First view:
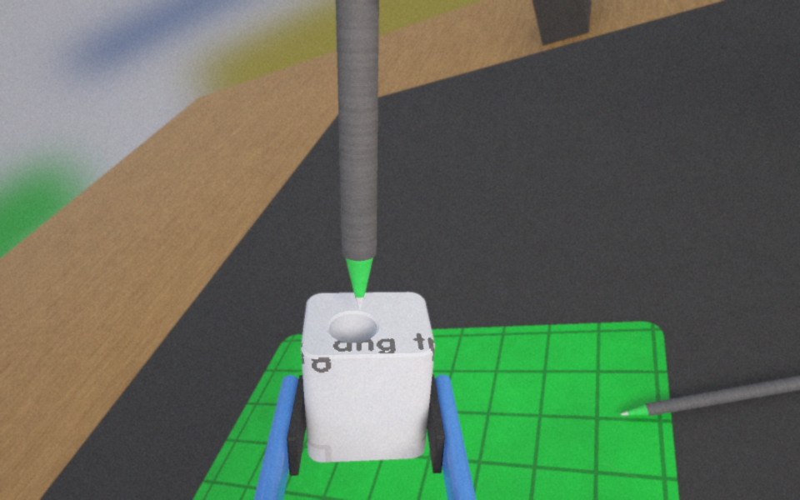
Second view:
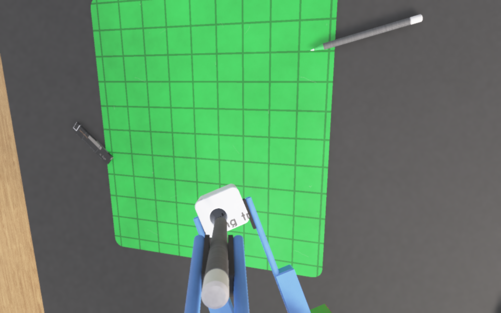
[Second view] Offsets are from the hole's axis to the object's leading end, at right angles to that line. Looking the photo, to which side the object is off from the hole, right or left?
Right

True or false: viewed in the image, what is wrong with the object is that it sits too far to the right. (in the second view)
True
